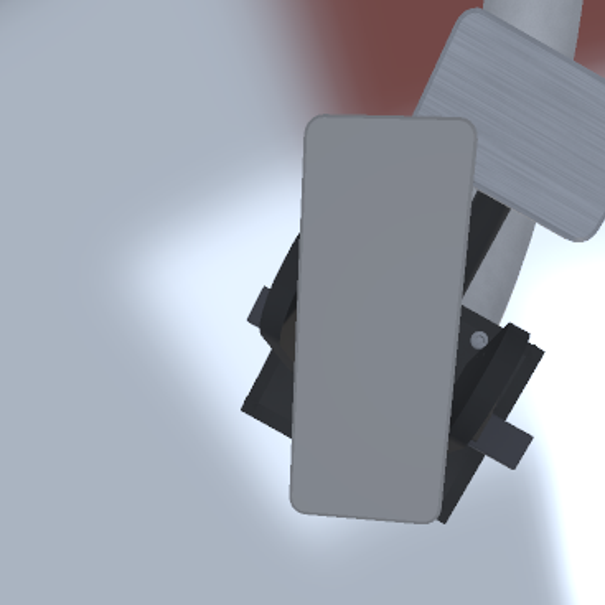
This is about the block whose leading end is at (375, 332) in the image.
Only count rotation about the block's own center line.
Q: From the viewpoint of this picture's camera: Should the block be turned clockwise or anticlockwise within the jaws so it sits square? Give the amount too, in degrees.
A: clockwise, 25°
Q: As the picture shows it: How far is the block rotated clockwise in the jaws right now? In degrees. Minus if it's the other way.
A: -25
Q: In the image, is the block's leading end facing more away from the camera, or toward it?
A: toward
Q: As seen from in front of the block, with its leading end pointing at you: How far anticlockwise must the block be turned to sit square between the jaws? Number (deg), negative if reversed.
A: -25
